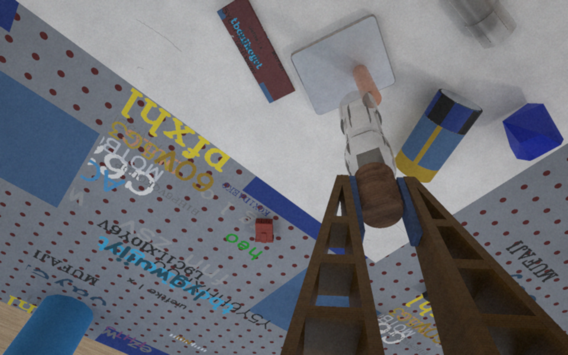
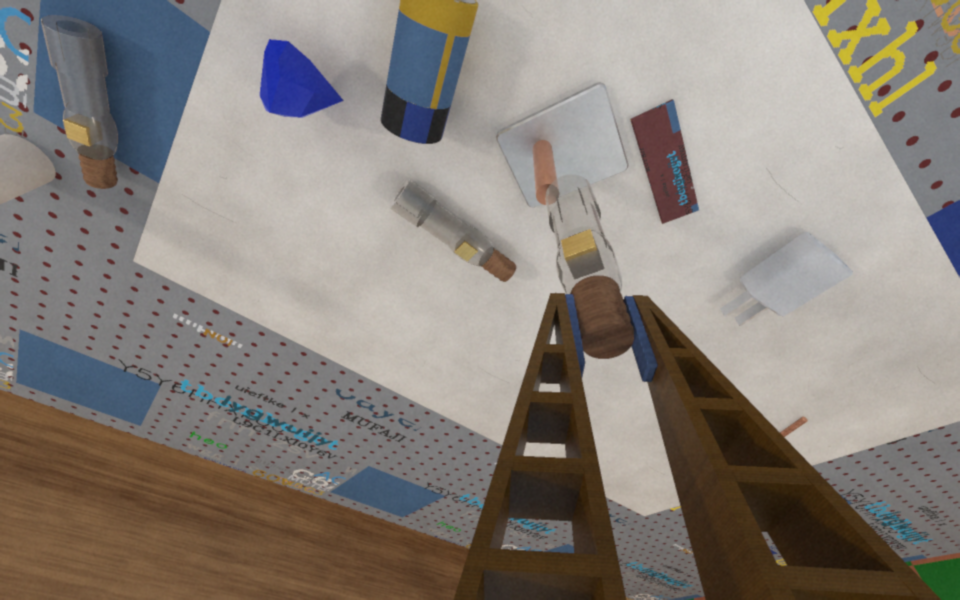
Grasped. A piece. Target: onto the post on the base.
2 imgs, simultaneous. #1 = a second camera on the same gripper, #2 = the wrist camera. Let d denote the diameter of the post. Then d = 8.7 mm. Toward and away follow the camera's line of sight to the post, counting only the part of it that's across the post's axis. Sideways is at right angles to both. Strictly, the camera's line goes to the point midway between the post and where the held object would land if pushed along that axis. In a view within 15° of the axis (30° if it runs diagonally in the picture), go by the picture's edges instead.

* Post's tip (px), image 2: [547, 194]
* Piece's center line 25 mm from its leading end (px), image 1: [363, 134]
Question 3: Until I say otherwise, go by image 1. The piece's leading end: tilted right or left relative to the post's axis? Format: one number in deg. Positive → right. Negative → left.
2
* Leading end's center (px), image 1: [357, 107]
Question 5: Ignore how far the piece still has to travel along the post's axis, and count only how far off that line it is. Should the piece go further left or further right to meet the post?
right
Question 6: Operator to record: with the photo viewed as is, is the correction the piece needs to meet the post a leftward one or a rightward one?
Rightward
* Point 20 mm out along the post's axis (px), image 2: [550, 223]
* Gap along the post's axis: 5 mm
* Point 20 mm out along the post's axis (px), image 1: [379, 117]
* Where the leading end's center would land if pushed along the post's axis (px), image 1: [355, 103]
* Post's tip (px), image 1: [372, 99]
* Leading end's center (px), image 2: [568, 196]
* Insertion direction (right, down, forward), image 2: [0.06, -0.67, 0.74]
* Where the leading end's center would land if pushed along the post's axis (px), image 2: [567, 189]
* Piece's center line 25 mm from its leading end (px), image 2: [578, 233]
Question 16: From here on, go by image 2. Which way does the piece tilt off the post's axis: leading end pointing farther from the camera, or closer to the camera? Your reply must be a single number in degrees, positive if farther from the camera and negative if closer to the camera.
1
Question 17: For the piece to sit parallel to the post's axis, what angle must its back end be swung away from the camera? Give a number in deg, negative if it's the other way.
1
